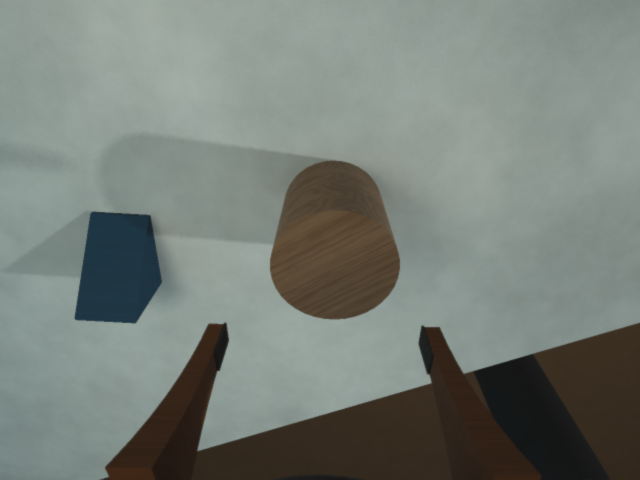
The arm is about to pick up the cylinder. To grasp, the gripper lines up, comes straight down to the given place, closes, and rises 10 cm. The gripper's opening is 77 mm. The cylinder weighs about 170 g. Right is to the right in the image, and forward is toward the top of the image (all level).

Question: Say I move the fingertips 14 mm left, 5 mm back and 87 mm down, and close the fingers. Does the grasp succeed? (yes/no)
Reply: no

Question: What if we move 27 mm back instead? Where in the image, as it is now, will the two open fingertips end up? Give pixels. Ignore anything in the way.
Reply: (235, 378) and (411, 381)

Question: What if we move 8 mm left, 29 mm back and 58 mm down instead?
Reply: (243, 299) and (378, 301)

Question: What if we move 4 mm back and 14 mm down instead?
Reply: (235, 316) and (412, 318)
